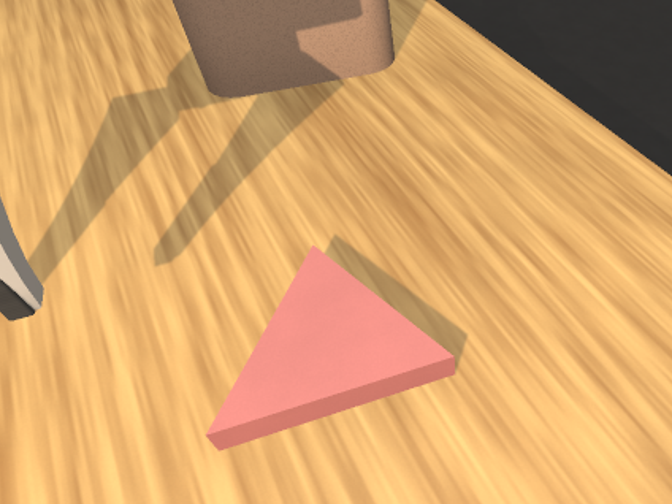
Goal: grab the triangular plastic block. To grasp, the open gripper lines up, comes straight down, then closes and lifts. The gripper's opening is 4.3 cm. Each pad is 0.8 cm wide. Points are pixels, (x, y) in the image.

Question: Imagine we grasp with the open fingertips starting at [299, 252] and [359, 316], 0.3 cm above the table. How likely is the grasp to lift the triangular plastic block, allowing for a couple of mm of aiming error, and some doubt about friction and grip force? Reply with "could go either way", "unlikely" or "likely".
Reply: unlikely
